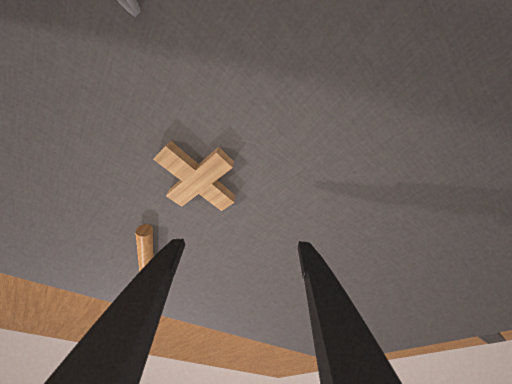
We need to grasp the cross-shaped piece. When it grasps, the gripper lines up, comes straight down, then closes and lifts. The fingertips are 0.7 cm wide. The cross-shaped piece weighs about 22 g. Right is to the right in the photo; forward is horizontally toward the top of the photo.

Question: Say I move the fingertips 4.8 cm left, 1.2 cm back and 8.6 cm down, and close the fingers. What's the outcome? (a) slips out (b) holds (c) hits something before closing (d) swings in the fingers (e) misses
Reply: b
